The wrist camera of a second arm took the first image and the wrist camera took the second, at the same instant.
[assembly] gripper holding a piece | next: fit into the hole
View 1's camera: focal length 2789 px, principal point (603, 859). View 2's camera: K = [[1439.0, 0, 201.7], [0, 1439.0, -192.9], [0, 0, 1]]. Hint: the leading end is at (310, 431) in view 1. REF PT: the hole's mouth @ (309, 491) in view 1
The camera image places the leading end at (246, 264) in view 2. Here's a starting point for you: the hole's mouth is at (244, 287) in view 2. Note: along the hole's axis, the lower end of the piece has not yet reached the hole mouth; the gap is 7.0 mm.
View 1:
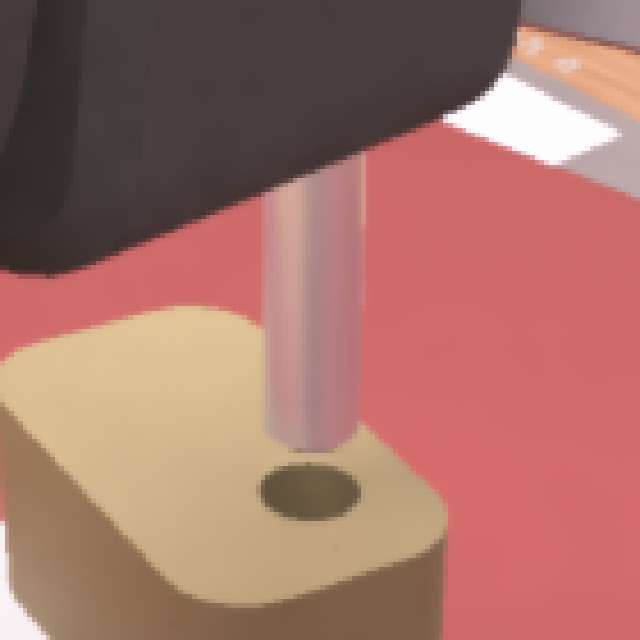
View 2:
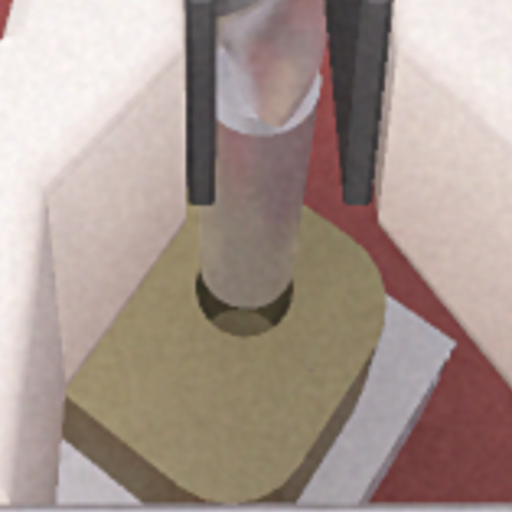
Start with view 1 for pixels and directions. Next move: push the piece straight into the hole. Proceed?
Yes. It's lined up and straight, so push it straight in.
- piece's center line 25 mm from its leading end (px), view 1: (313, 197)
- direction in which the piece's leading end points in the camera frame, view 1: [-0.08, 0.74, 0.66]
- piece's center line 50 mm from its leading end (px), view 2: (263, 22)
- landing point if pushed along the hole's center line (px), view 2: (244, 287)
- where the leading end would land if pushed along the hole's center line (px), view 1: (309, 491)
